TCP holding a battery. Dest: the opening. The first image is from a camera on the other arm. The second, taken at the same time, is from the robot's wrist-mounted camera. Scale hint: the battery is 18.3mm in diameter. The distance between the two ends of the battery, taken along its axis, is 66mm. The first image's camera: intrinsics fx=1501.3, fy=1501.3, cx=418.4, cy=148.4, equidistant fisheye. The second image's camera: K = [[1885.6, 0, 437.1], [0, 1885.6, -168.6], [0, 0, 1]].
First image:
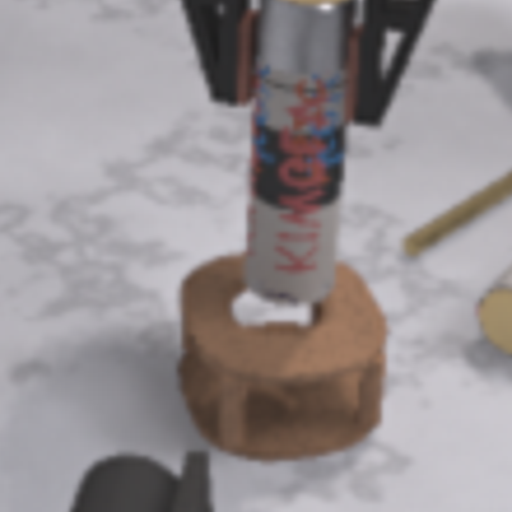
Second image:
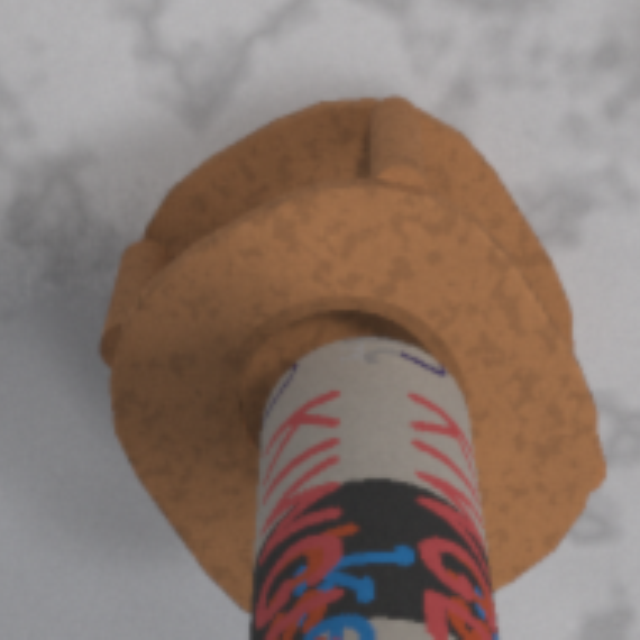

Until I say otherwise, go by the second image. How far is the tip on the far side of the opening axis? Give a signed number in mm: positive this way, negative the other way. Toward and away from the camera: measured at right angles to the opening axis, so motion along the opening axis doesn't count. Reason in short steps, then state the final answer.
The second image: tip at (365, 429), opening at (342, 410)
The first image: tip at (289, 281), opening at (277, 302)
Let g be the gap along the axis, d the offset away from the second image's camera, and s the offset to the right in the second image
s ≈ 2.0 mm
In the second image it looks 1.7 mm out along the axis: 0.5 g + 0.87 d - 0.01 s = 1.7
In the first image it looks 4.4 mm out along the axis: 0.82 g - 0.56 d - 0.13 s = 4.4
Solving: g = 5.1 mm, d = -0.9 mm
Answer: -0.9

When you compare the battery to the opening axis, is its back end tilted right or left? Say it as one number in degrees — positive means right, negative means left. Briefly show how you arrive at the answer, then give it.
Tip at (365, 429)
20 mm back along its center line: (371, 566)
If it were straight, that would be at (369, 566)
The difference has a component of 1.7 px right
At about 12.85 px/mm, that's 1.7 / 12.85 = 0.1 mm
Its back end leans asin(0.1 / 20) = 0° that way
Answer: 0

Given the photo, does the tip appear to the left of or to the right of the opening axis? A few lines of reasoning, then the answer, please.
Tip at (365, 429), opening at (342, 410)
Gap along the axis ≈ 5.1 mm
Pushed straight in, it lands at (365, 399)
Its miss has a component of 22.4 px right
Scale that way ≈ 11.02 px/mm
Offset = 22.4 / 11.02 = 2.0 mm
Answer: Right
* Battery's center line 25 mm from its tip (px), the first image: (296, 174)
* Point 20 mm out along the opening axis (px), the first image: (281, 219)
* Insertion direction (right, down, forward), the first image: [-0.09, 0.87, 0.48]
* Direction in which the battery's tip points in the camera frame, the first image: [-0.10, 0.87, 0.48]
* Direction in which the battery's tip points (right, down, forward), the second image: [-0.06, -0.23, 0.97]
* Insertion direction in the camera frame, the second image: [-0.05, -0.23, 0.97]
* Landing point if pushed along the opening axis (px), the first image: (288, 301)
